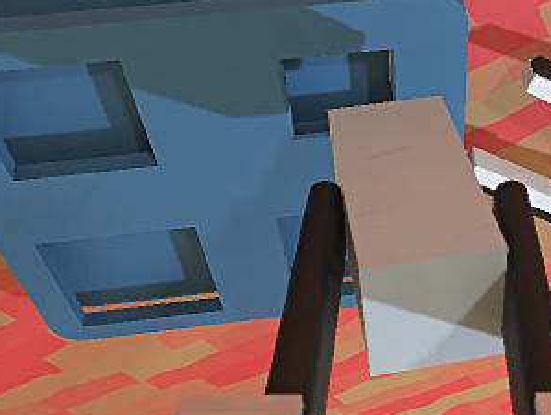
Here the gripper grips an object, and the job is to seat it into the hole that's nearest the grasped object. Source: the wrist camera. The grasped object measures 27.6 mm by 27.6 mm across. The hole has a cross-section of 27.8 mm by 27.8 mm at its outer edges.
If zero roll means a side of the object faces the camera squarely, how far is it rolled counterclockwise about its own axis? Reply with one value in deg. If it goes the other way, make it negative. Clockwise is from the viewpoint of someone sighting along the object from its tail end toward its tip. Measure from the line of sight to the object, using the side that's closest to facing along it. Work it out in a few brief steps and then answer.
Across its tip, its midline runs from (333, 158) to (443, 143)
Square to the camera, that would run from (335, 166) to (441, 135)
So it's rolled about 10° clockwise
Answer: -10
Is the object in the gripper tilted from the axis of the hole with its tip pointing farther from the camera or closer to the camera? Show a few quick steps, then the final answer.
If it were straight, the object would be seen about 48° from end-on
It's seen about 33° from end-on
Its tail end leans 48 - 33 = 15° closer to the camera, so its tip points farther from the camera
Answer: Farther
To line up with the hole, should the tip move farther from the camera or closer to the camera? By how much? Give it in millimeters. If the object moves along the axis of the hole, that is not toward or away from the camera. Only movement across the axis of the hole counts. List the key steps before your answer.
Tip at (388, 151), hole at (340, 96)
Gap along the axis ≈ 22.8 mm
Pushed straight in, it lands at (379, 88)
Its miss has a component of 3.6 px closer to the camera
Scale that way ≈ 2.75 px/mm
Offset = 3.6 / 2.75 = 1.3 mm
Answer: Farther, 1.3 mm
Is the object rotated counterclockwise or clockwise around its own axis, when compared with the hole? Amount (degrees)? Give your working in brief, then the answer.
Across its tip, its midline runs from (333, 158) to (443, 143)
Matched to the hole, that would run from (333, 159) to (442, 143)
So it's rolled about 1° clockwise
Answer: Clockwise, 1°
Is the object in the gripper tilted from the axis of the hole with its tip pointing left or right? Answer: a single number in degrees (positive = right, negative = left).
-4
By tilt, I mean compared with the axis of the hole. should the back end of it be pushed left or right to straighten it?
left
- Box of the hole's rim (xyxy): [280, 51, 394, 137]
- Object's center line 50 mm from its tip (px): (427, 282)
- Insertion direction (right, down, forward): [-0.14, -0.74, 0.65]
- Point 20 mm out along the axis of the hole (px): (346, 151)
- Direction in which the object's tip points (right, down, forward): [-0.19, -0.54, 0.82]
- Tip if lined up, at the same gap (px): (346, 159)
